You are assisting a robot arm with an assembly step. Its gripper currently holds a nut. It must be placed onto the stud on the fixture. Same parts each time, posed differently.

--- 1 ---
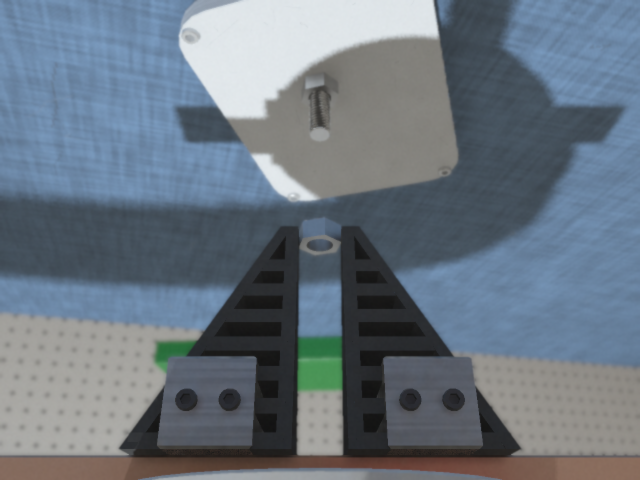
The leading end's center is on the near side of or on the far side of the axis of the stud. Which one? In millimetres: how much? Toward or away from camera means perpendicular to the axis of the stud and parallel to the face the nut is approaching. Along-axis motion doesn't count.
0.0 mm
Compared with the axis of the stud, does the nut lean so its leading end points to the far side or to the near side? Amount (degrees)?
0°
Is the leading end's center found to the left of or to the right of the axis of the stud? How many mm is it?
0.0 mm

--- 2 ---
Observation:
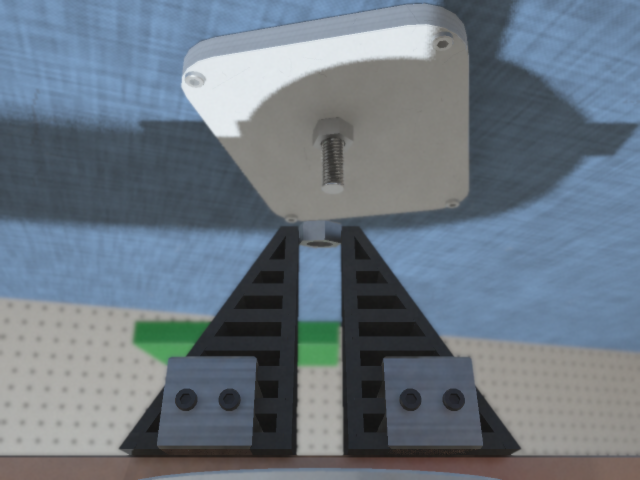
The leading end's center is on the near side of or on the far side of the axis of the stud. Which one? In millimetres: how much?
Far side, 0.5 mm
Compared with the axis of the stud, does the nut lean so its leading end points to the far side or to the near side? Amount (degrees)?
Near side, 10°
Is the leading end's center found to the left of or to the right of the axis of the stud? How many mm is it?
Left, 3.2 mm

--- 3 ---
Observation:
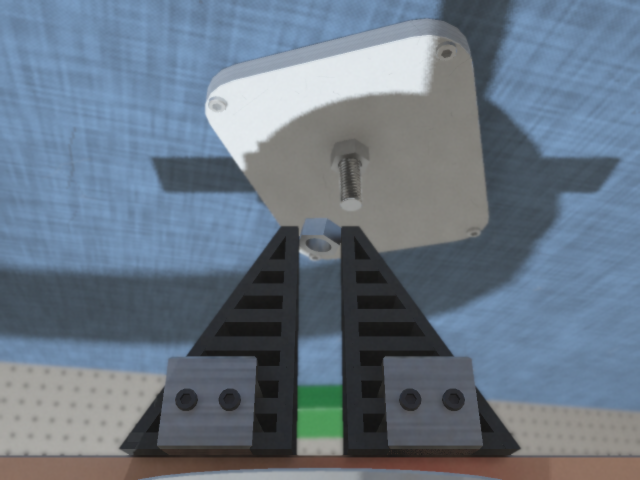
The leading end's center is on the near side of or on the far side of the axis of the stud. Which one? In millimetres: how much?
Near side, 2.7 mm
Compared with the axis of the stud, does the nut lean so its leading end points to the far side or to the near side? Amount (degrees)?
0°
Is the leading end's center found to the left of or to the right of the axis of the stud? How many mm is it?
Left, 7.6 mm

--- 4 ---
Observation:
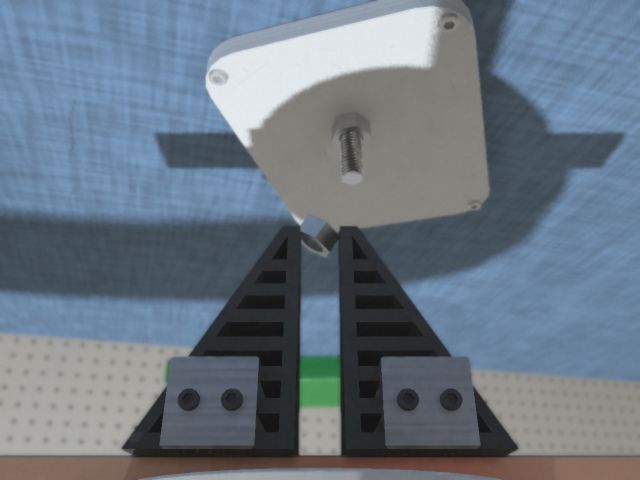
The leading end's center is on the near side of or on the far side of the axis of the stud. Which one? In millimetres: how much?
Near side, 0.6 mm
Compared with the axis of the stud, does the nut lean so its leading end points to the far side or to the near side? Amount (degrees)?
Near side, 4°
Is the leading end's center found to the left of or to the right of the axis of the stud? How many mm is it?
Left, 7.8 mm

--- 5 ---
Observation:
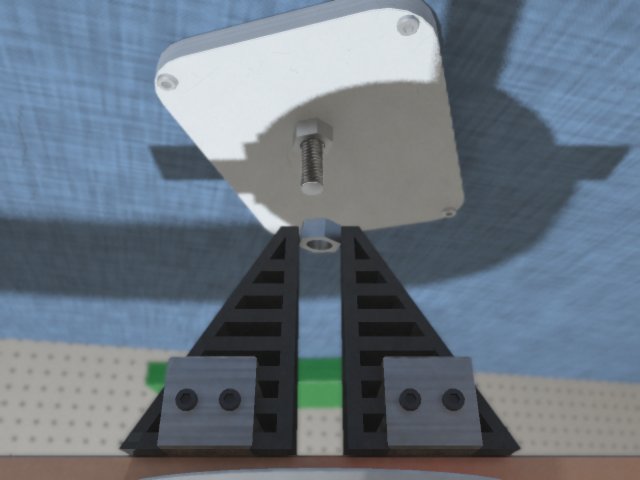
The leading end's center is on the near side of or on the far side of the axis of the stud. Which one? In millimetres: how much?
Far side, 5.1 mm
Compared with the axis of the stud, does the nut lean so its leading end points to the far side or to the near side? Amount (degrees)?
Near side, 5°
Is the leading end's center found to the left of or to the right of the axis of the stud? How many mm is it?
Right, 2.2 mm

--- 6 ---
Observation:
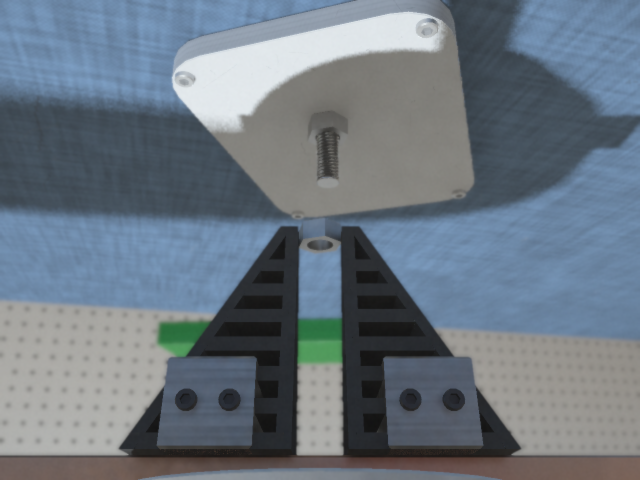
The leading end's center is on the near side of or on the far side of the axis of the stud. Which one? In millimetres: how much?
Far side, 2.2 mm
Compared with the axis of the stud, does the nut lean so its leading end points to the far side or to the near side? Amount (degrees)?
Far side, 3°
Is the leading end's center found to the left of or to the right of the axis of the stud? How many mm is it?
Left, 2.1 mm

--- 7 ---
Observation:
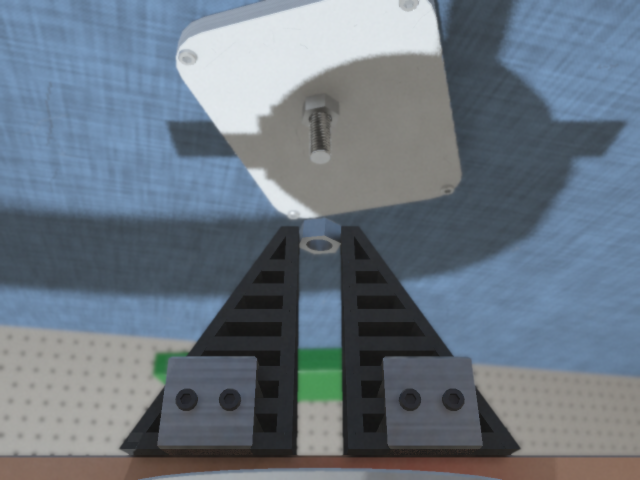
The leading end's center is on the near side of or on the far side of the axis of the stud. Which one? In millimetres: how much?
0.0 mm
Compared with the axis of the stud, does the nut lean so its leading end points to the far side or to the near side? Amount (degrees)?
Near side, 2°
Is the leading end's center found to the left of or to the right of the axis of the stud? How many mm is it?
Right, 0.1 mm

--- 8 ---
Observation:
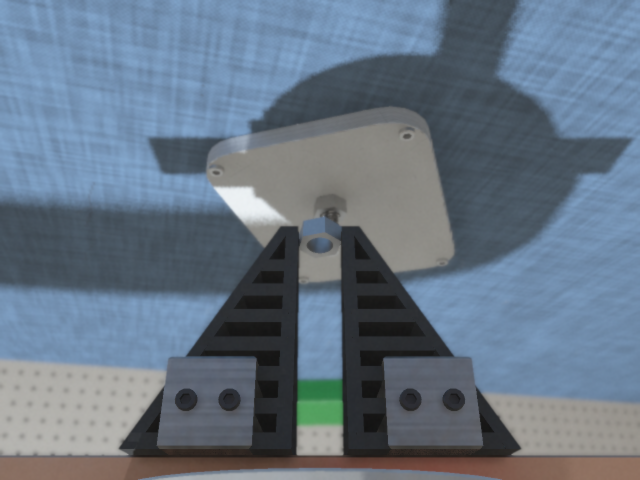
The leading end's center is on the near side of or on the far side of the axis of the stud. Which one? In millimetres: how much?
Near side, 32.6 mm
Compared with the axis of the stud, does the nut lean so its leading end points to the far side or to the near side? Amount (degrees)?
Far side, 8°
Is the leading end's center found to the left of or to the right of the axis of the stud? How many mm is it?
Left, 2.9 mm
